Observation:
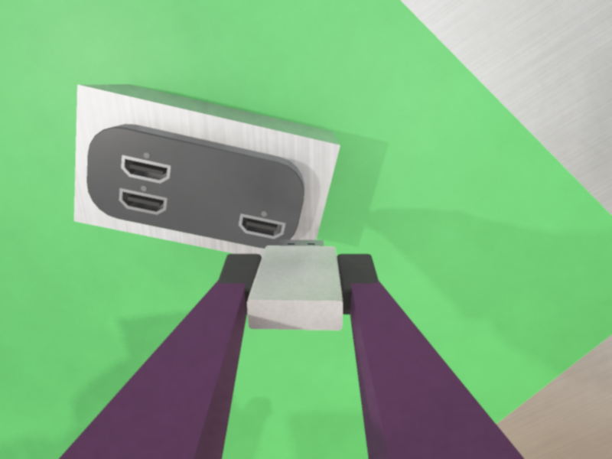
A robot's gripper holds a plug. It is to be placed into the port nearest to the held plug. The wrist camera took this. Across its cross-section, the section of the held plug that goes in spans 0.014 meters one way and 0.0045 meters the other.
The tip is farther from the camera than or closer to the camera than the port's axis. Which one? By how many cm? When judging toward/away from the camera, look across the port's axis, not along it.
0.2 cm closer

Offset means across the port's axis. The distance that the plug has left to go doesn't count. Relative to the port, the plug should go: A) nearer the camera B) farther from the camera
B

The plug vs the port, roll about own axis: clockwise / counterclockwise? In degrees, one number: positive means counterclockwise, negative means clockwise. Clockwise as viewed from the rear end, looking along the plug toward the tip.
+12.7

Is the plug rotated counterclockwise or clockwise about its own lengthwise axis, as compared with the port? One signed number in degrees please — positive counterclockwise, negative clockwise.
+12.7

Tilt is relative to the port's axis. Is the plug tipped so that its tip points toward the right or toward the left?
Its tip points toward the right.

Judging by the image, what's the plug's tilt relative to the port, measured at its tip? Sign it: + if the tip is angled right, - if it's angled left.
2.1°

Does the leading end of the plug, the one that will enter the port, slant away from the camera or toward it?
away

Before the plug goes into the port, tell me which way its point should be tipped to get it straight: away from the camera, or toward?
Toward
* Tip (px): x=301, y=246
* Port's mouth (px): x=261, y=227
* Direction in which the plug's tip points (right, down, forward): [0.02, -0.31, 0.95]
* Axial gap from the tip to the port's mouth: 1.8 cm
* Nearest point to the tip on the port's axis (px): x=255, y=246
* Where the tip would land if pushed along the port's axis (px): x=301, y=226
